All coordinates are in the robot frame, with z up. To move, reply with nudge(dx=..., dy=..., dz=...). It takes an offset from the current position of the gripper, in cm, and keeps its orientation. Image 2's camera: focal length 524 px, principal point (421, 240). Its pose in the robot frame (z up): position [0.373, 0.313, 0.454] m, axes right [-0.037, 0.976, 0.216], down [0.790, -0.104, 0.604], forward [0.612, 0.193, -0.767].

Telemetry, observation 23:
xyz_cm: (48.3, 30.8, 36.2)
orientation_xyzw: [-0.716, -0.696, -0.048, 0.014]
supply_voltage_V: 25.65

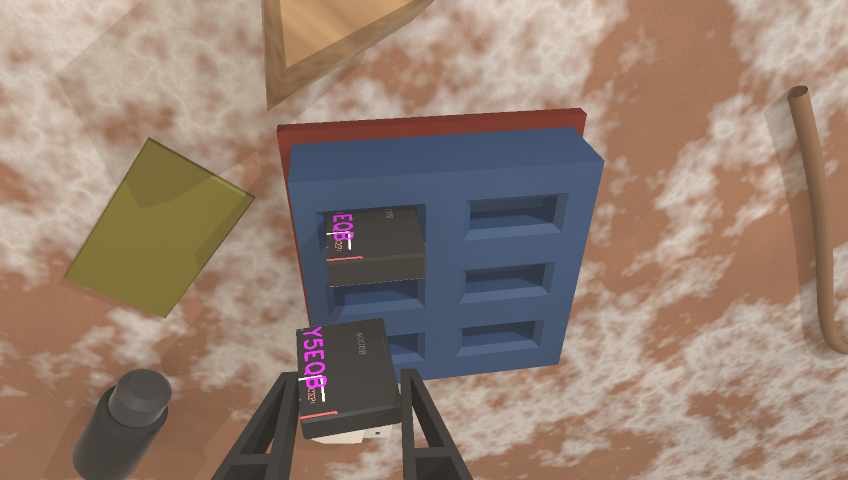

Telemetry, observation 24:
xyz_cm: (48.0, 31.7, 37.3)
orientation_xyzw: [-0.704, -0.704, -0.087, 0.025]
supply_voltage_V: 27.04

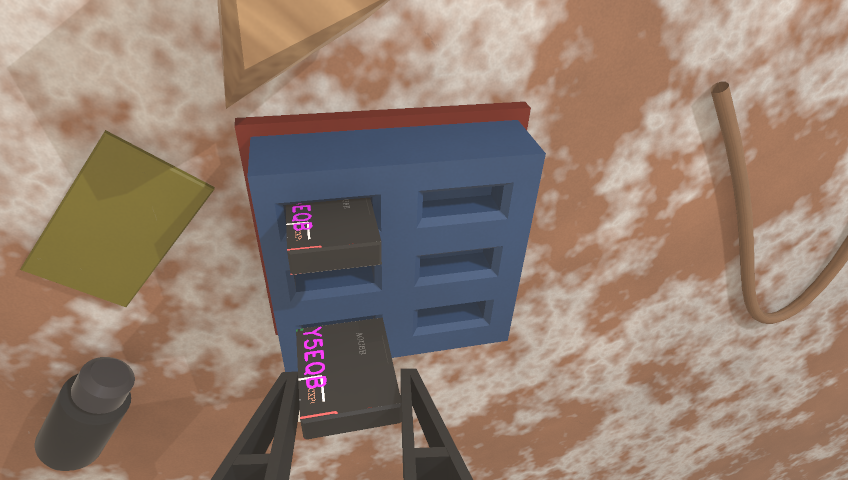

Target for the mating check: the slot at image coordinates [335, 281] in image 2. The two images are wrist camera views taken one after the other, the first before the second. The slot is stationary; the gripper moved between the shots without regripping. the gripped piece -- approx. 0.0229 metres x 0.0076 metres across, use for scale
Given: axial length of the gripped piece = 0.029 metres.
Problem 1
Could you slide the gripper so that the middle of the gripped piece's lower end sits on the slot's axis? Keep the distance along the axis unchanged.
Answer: nudge(dx=0.0, dy=0.1, dz=0.0)
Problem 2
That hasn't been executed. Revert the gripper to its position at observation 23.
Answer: nudge(dx=0.3, dy=-0.9, dz=-1.1)
